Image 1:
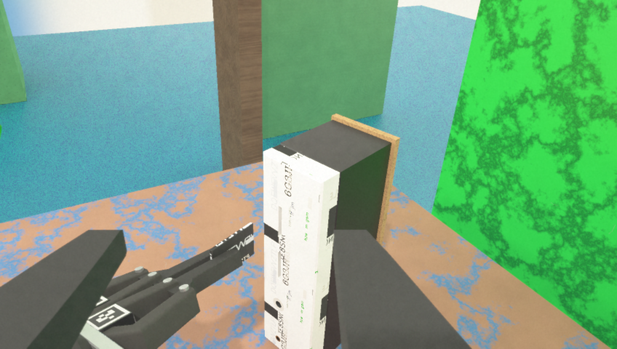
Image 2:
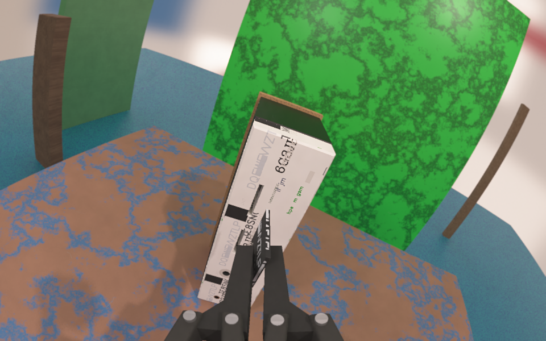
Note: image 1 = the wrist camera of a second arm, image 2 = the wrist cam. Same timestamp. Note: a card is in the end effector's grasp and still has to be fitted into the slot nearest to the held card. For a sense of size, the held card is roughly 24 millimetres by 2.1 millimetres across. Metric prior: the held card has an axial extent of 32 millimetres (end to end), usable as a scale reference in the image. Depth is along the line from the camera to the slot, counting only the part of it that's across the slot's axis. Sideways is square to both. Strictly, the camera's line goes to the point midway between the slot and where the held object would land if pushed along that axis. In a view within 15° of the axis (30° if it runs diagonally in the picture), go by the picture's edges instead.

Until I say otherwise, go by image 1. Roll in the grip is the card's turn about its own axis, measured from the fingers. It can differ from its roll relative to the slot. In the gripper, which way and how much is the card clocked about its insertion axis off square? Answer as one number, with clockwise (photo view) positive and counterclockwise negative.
21°
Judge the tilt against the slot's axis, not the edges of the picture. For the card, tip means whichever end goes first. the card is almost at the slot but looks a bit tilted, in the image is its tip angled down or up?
its tip is angled up.
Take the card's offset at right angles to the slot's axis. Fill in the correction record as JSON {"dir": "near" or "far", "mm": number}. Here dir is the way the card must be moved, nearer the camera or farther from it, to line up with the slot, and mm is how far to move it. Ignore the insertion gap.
{"dir": "far", "mm": 5.7}
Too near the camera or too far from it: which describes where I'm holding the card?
Too near the camera.
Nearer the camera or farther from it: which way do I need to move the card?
Farther from it.
